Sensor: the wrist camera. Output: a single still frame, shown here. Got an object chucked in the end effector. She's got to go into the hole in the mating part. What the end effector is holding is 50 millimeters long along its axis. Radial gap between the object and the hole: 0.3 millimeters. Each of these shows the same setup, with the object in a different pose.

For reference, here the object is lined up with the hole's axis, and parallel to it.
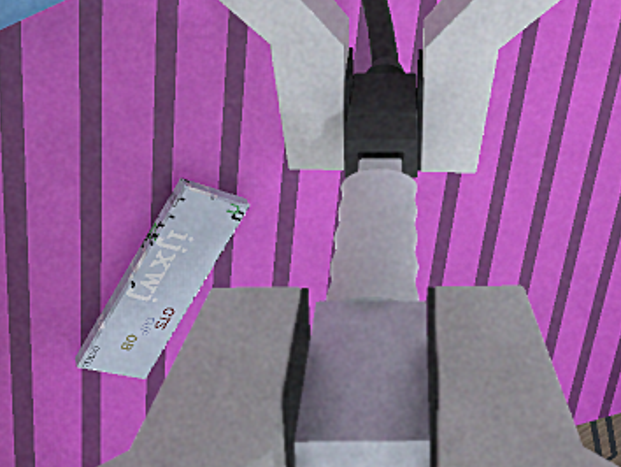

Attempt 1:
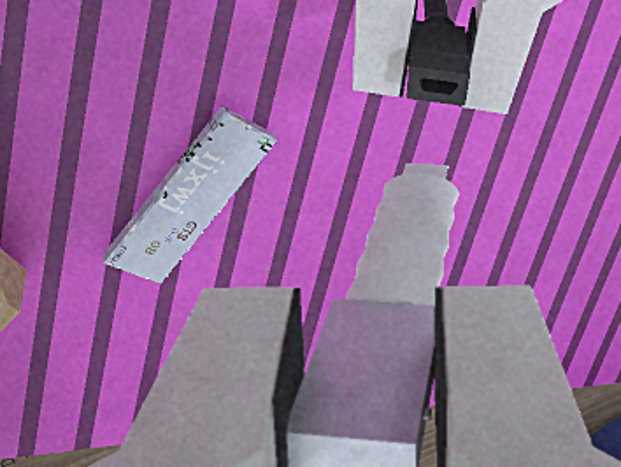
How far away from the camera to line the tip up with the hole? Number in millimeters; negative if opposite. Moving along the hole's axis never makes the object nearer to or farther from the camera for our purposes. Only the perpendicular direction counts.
1.0

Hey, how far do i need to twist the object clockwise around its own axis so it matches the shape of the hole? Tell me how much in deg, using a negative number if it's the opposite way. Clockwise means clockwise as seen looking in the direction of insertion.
8

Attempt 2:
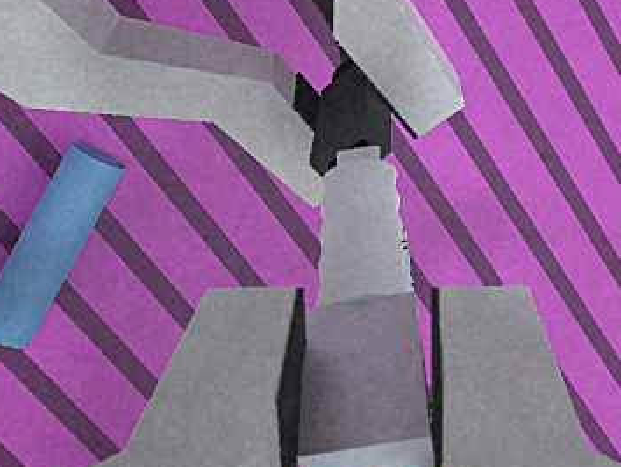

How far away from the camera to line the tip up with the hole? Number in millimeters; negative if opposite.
0.8

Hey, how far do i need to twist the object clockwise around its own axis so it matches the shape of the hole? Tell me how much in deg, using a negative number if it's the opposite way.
-30

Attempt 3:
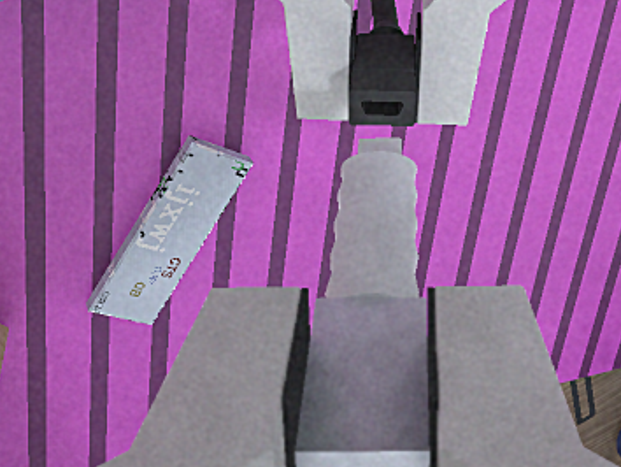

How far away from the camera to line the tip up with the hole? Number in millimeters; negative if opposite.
2.8

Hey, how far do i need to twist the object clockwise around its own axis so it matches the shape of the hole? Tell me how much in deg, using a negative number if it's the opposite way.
1

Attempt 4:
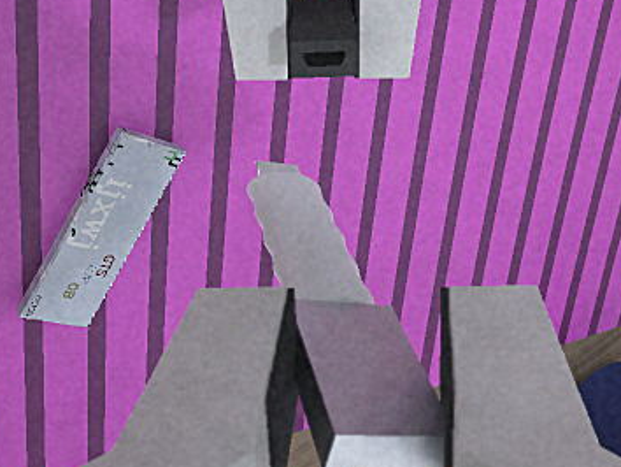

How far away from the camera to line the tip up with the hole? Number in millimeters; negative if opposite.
-7.6

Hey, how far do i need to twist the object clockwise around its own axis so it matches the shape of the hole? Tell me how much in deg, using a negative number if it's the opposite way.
-17

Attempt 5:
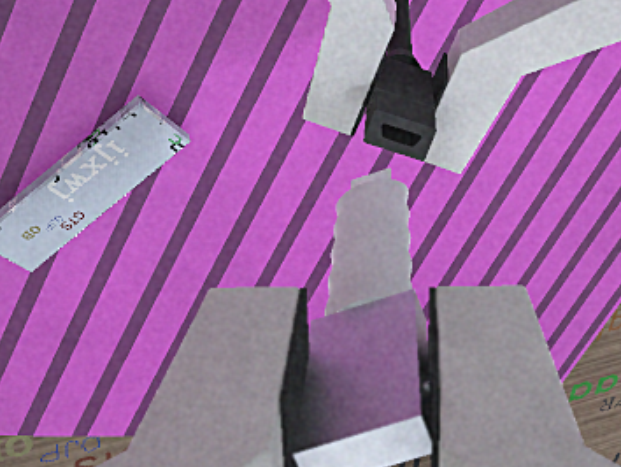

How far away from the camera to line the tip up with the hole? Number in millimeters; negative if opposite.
1.1

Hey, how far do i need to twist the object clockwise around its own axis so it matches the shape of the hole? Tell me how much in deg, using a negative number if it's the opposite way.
38

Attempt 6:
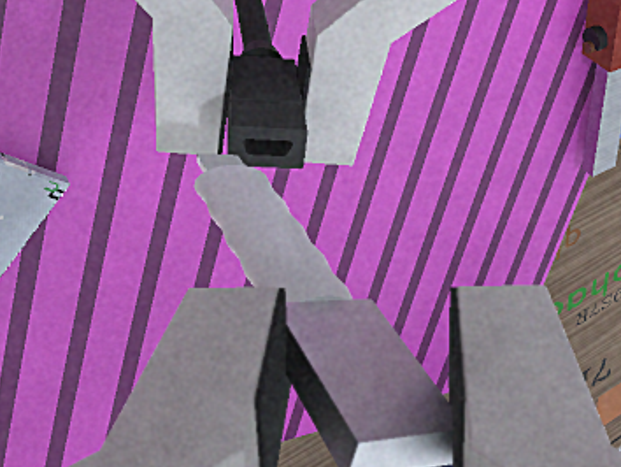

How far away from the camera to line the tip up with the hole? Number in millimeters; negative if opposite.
-0.7

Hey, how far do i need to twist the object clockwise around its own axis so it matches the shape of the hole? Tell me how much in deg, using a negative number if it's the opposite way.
-10

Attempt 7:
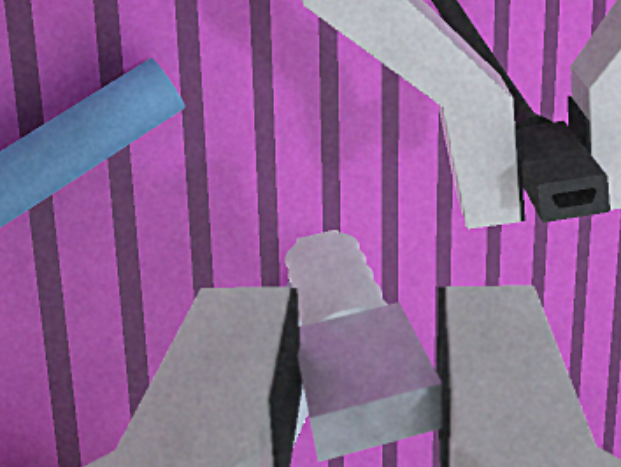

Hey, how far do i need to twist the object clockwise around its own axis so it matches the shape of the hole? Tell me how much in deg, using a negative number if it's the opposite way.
1
